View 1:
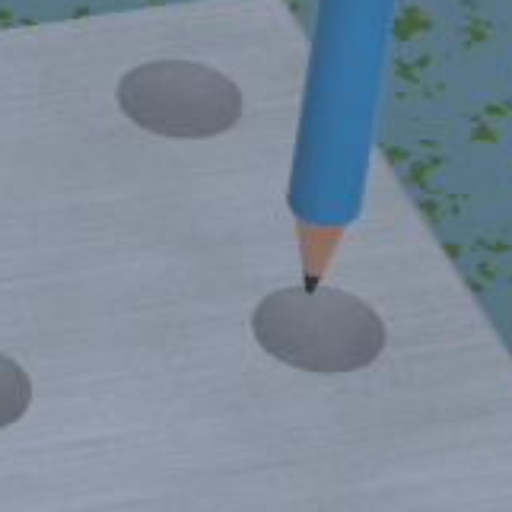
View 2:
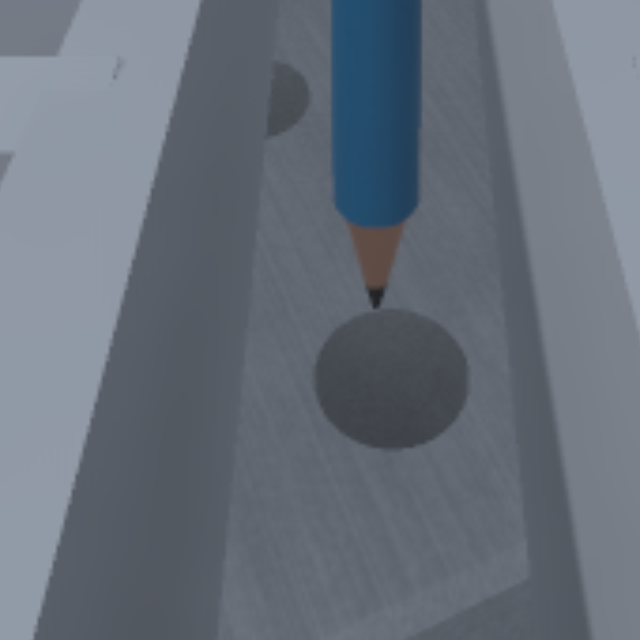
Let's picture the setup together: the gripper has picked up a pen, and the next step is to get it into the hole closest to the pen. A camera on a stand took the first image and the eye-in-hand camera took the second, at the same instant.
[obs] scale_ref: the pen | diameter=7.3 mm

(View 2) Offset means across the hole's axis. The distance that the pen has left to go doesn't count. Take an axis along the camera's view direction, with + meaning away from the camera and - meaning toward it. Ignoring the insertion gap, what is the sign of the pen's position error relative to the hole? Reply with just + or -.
+
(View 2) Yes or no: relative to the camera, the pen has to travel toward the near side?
Yes
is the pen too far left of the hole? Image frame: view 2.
yes
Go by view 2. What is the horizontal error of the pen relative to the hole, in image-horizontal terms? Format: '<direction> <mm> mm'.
left 1 mm
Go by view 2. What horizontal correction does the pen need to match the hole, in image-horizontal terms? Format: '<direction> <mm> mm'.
right 1 mm
